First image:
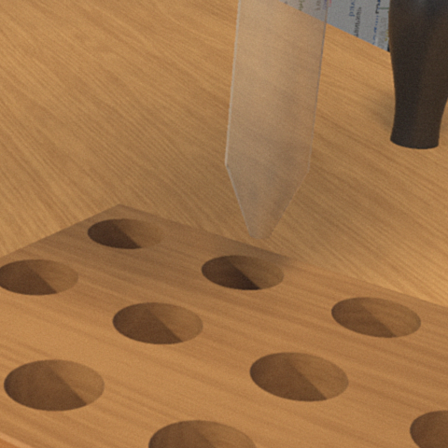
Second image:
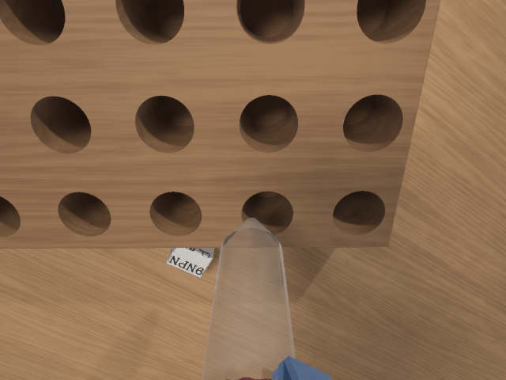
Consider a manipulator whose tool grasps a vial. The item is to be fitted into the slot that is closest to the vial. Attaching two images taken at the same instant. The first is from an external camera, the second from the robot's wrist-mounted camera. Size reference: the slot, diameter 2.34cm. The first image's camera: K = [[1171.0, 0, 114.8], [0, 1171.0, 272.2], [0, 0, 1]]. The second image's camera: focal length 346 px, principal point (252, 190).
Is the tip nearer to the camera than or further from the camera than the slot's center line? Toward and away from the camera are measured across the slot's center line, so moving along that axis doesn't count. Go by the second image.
nearer

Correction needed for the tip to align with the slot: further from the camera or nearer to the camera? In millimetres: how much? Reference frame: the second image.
further, 4.9 mm

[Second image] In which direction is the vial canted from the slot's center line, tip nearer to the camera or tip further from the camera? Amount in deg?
nearer, 0.1°

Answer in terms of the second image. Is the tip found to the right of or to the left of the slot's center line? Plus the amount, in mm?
left, 6.8 mm

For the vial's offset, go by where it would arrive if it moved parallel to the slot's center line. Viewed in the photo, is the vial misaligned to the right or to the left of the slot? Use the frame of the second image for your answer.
Left

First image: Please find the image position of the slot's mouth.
(242, 272)

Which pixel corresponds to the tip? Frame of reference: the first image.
(259, 235)

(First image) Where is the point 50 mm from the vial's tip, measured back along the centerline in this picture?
(278, 53)

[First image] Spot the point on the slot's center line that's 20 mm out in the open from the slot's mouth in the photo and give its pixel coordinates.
(248, 206)

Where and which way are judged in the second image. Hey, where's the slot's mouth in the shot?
(267, 214)

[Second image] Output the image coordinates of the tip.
(251, 223)

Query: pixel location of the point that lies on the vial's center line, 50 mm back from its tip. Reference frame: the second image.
(250, 321)

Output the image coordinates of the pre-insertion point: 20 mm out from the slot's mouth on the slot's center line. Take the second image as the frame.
(269, 240)

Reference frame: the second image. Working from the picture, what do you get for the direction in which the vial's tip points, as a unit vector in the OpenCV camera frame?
[0.00, -0.46, 0.89]

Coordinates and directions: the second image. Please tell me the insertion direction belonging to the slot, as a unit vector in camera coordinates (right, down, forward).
[0.00, -0.46, 0.89]

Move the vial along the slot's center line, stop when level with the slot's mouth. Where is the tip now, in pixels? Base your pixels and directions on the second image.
(251, 205)

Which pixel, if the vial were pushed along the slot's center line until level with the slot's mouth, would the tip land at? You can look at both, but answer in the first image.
(255, 284)
